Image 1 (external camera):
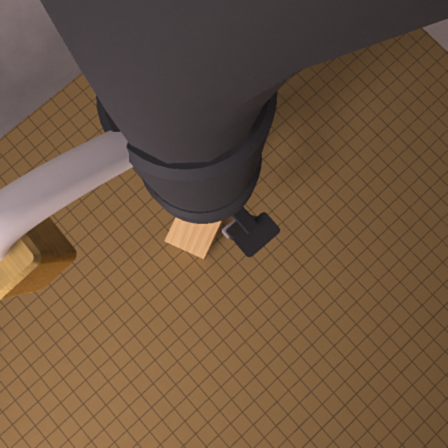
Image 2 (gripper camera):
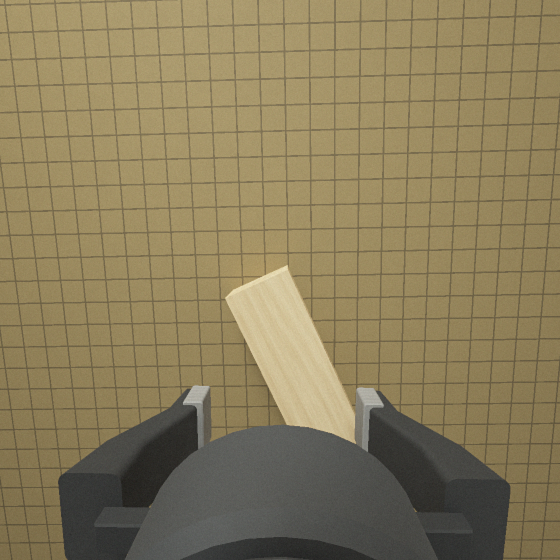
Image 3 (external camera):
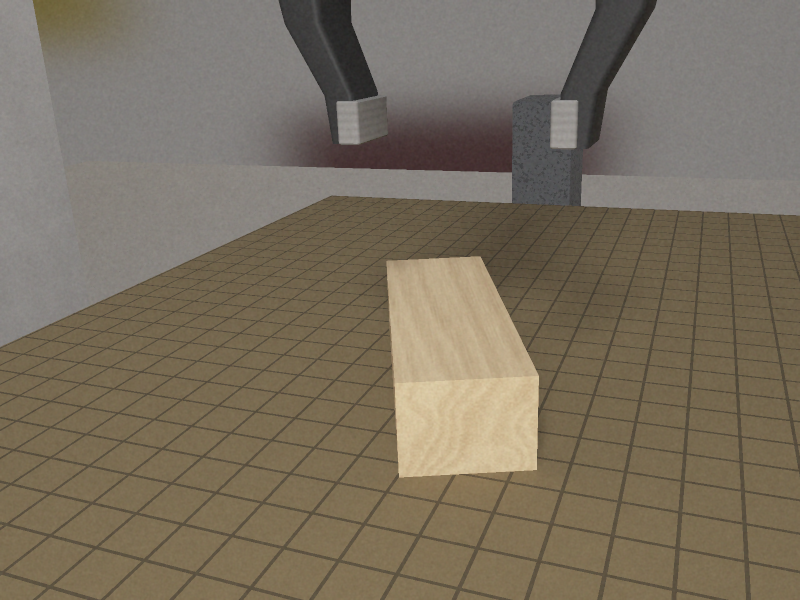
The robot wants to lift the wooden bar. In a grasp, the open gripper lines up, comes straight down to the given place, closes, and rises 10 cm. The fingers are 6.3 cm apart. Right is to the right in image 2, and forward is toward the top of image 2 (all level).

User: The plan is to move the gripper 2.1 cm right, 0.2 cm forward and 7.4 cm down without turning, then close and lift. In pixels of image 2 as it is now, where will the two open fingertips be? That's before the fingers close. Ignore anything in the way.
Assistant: [267, 349] and [362, 350]

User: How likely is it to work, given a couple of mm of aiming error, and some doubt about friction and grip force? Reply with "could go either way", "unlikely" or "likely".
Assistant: unlikely

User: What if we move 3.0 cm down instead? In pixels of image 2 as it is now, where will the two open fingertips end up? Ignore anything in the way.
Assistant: [223, 381] and [342, 383]

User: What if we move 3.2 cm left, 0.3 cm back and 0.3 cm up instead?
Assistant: [136, 421] and [282, 423]

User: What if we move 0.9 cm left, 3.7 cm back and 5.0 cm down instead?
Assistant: [217, 423] and [321, 425]

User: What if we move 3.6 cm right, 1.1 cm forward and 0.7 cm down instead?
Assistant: [292, 380] and [431, 382]
